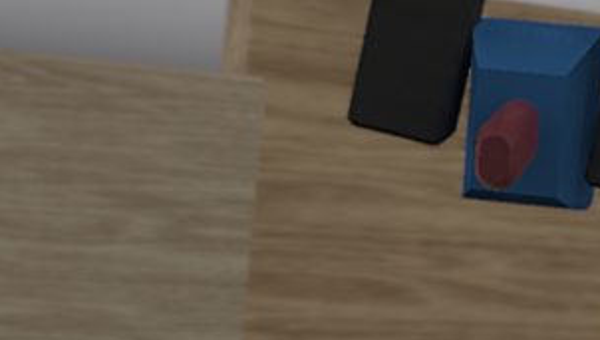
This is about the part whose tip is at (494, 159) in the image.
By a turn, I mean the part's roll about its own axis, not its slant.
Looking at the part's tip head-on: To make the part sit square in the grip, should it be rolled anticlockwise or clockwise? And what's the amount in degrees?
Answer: 9° clockwise
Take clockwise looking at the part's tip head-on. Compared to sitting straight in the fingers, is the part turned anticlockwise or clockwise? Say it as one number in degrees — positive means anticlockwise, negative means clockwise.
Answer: 9
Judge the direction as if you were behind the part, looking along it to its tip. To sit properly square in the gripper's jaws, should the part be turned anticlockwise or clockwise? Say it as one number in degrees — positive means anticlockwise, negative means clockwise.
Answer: 9
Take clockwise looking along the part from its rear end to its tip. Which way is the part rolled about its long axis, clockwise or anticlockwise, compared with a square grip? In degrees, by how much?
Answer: 9° clockwise
